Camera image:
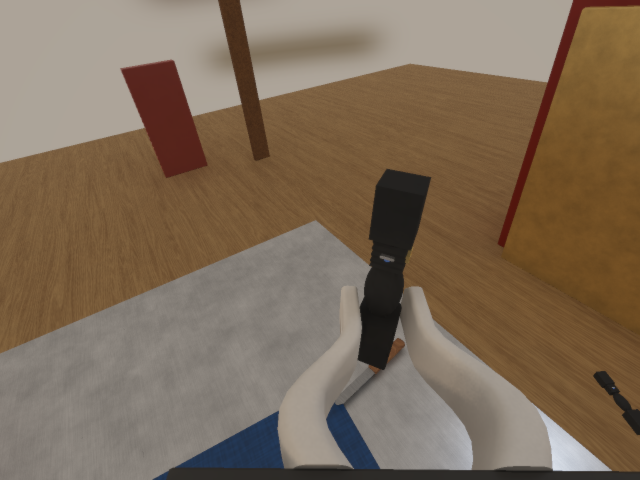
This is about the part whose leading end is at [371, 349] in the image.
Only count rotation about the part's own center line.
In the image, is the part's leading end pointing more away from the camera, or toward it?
Away

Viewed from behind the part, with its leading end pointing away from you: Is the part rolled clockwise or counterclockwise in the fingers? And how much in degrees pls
Clockwise, 23.6°

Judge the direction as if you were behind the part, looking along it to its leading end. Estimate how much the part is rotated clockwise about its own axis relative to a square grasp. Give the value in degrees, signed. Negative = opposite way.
23.6
